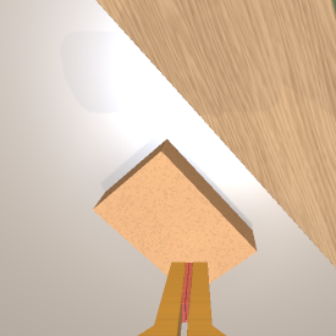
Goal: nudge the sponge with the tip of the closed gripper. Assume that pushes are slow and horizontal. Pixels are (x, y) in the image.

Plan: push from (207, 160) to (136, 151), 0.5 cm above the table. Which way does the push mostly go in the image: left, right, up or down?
left

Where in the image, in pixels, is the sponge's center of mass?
(179, 220)

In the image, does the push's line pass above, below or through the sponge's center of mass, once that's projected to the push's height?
Above it

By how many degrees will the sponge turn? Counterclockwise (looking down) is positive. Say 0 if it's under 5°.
22
